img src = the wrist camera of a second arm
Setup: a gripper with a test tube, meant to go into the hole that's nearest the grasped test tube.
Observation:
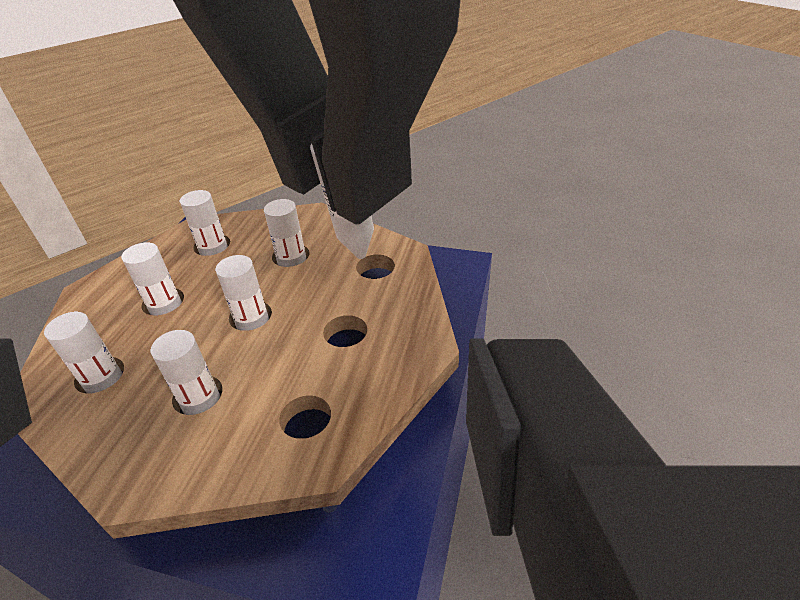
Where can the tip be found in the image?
(361, 255)
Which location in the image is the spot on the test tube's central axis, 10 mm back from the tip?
(355, 234)
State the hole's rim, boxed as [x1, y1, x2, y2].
[323, 315, 367, 347]
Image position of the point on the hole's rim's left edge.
(323, 333)
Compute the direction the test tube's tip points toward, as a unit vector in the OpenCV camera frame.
[0.13, 0.65, 0.75]
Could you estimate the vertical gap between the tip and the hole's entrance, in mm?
27
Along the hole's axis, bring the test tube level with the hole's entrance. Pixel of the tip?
(368, 313)
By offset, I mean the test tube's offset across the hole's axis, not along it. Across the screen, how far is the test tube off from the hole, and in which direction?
9 mm to the right
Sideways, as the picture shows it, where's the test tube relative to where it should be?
Too far right
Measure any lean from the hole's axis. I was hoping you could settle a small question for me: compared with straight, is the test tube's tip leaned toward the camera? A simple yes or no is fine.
No
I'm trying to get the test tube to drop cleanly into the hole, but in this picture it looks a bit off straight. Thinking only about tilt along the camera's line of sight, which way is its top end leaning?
Toward the camera
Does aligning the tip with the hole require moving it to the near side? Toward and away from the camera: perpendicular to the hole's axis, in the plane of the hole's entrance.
yes
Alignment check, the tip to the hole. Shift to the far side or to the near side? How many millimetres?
8 mm to the near side
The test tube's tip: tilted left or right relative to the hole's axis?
right
